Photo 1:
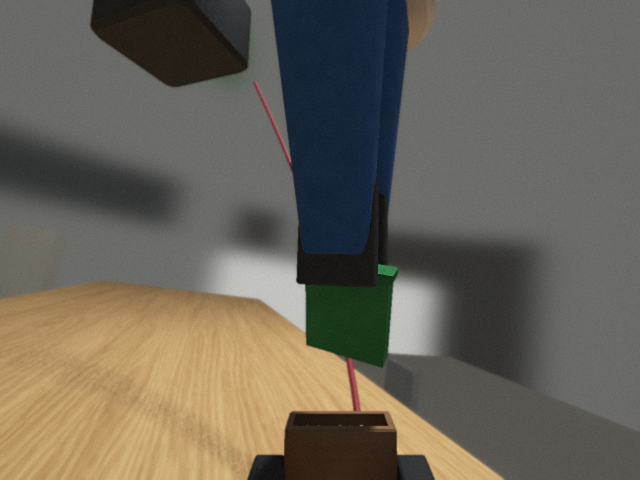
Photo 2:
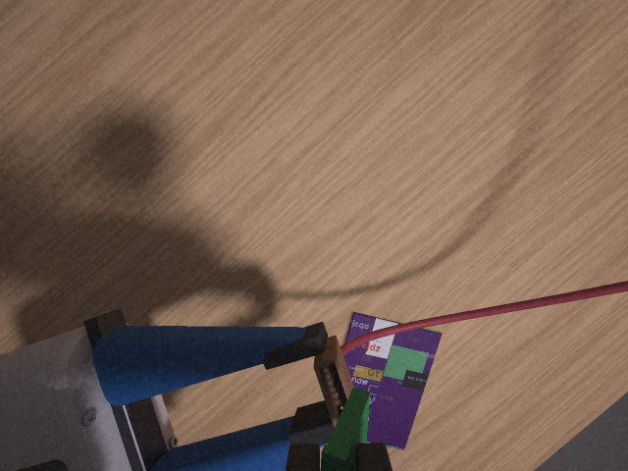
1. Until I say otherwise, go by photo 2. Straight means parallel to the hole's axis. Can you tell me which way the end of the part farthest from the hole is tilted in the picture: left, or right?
Left
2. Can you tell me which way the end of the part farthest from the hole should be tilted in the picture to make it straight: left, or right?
Right
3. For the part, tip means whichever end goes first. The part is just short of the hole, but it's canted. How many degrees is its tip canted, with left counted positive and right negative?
-22°
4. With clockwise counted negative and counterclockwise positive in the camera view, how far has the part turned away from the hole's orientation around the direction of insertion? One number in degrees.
-24°
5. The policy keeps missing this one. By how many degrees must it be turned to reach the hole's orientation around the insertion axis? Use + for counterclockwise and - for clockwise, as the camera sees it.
24°
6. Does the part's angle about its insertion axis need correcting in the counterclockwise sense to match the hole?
Yes.
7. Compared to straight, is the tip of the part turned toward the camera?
Yes
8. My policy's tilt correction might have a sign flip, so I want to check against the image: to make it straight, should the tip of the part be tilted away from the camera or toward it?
The tip should be tilted away from the camera.
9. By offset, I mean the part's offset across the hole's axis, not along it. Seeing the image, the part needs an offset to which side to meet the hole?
The left
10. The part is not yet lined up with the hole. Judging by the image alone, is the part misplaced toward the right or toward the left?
Toward the right
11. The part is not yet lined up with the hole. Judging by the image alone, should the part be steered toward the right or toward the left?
Toward the left
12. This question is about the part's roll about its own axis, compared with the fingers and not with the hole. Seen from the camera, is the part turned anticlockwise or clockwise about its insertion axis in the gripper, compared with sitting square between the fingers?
Clockwise
